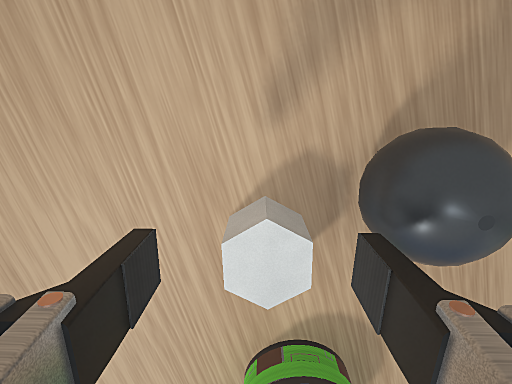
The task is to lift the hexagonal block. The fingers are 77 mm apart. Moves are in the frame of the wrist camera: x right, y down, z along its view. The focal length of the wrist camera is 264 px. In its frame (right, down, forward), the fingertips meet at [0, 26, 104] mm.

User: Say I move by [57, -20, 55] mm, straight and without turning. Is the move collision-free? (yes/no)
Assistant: no

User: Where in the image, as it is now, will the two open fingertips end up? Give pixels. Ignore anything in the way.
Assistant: [286, 199] and [414, 202]

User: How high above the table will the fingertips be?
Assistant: 14 mm
